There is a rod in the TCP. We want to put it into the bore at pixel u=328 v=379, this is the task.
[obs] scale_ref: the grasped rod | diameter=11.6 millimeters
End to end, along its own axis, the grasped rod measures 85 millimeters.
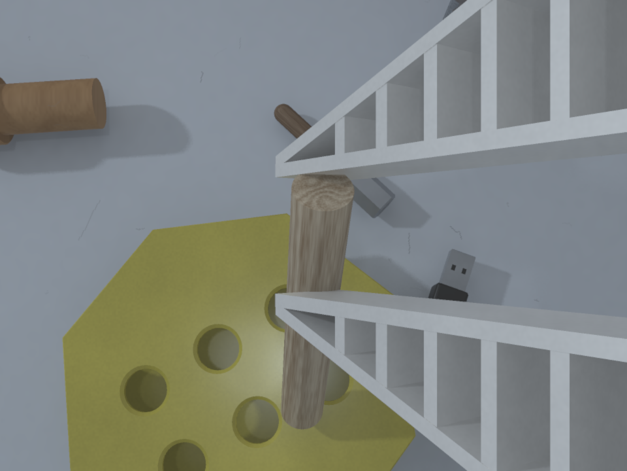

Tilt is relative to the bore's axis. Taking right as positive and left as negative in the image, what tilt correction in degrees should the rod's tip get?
2°
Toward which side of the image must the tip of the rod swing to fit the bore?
Right
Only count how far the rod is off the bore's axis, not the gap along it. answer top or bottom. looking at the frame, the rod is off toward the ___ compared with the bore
bottom
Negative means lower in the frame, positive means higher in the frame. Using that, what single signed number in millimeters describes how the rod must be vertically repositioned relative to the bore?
+8.1 mm
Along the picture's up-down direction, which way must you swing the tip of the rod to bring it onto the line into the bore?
Upward
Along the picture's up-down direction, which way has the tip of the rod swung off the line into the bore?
Downward
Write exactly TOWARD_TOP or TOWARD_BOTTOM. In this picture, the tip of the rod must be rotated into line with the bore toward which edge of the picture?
TOWARD_TOP
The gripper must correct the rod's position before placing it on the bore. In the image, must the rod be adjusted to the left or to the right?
To the right
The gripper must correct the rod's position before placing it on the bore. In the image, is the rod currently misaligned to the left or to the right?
To the left
